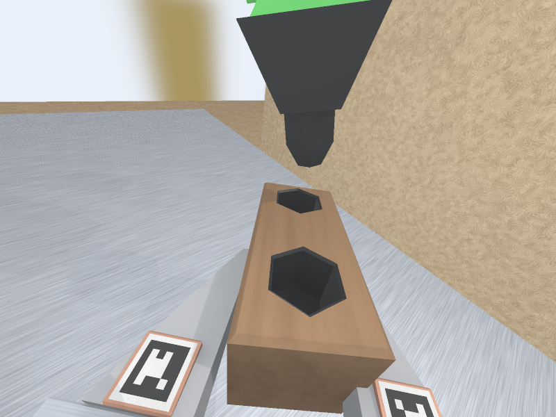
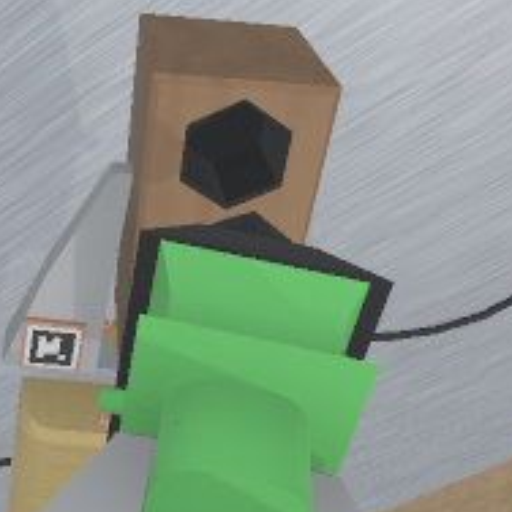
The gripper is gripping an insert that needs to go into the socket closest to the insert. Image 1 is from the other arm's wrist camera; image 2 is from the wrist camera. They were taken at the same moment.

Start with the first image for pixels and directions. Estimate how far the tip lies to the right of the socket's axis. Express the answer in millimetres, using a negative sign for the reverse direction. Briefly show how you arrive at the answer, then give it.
Tip at (309, 162), socket at (298, 199)
Gap along the axis ≈ 22.9 mm
Pushed straight in, it lands at (299, 205)
Its miss has a component of 1.9 px to the right
Scale that way ≈ 1.93 px/mm
Offset = 1.9 / 1.93 = 1.0 mm
So: 1.0
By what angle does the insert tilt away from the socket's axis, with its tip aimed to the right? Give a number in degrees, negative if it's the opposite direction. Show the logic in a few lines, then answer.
Tip at (309, 162)
30 mm back along its center line: (308, 83)
If it were straight, that would be at (326, 84)
The difference has a component of 18.1 px to the left
At about 2.73 px/mm, that's 18.1 / 2.73 = 6.6 mm
Its rear end leans asin(6.6 / 30) = 13° that way, so its tip points to the right
So: 13
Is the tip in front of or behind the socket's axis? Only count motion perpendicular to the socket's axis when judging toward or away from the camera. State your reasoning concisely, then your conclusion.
The first image: tip at (309, 162), socket at (298, 199)
The second image: tip at (248, 235), socket at (235, 156)
Let g be the gap along the axis, d the offset away from the first image's camera, and s the offset to the right in the first image
s ≈ 1.0 mm
In the first image it looks 17.0 mm out along the axis: 0.88 g + 0.48 d = 17.0
In the second image it looks 15.7 mm out along the axis: 0.46 g - 0.72 d + 0.53 s = 15.7
Solving: g = 22.8 mm, d = -6.5 mm
So: in front
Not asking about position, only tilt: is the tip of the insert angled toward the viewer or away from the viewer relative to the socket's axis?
away
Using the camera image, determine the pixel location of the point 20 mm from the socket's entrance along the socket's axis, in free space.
(306, 163)
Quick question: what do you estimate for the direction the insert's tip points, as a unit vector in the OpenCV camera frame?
[0.08, 0.84, 0.54]
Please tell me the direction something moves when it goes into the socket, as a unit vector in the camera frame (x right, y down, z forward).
[-0.14, 0.84, 0.53]
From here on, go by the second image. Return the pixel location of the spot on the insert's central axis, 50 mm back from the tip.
(230, 402)
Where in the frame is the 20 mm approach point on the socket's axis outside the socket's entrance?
(251, 199)
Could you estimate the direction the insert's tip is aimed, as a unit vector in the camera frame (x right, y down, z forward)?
[0.13, -0.54, 0.83]
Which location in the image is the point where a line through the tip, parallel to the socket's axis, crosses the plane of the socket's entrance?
(230, 183)
